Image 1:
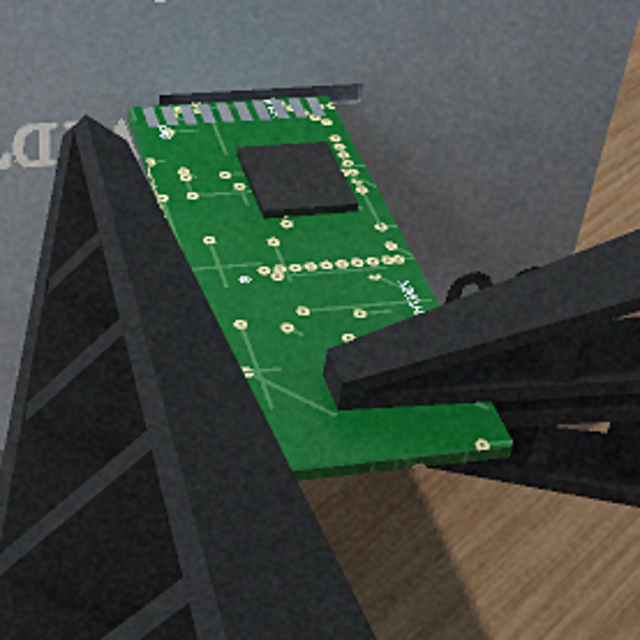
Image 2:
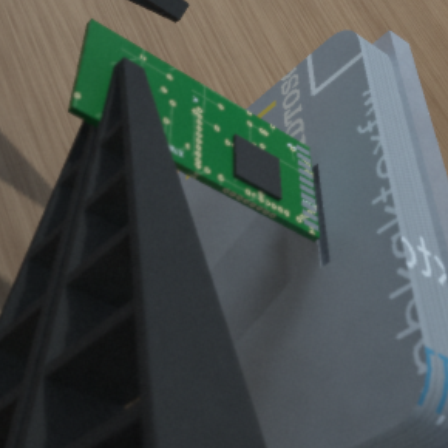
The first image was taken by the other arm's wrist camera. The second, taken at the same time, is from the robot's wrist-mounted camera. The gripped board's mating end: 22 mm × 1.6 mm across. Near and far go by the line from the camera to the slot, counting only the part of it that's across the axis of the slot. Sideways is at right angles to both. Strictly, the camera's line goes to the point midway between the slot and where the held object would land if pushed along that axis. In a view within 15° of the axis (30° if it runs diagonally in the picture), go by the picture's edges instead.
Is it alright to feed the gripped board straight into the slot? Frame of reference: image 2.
No. Move the gripped board 3 mm down in the image and 3 mm toward the camera. Then push it straight in.
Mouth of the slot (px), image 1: (261, 98)
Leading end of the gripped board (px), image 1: (228, 106)
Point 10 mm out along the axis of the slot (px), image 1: (286, 151)
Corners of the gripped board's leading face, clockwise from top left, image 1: (128, 106), (327, 94), (325, 107), (127, 119)
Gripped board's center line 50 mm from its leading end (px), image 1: (375, 441)
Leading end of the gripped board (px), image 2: (312, 192)
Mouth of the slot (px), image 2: (319, 212)
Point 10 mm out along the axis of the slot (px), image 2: (279, 191)
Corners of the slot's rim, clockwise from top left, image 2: (309, 169), (317, 163), (330, 261), (320, 268)
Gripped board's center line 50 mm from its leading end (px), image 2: (93, 69)
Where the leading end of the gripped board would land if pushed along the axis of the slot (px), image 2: (317, 195)
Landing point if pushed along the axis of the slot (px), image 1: (225, 100)
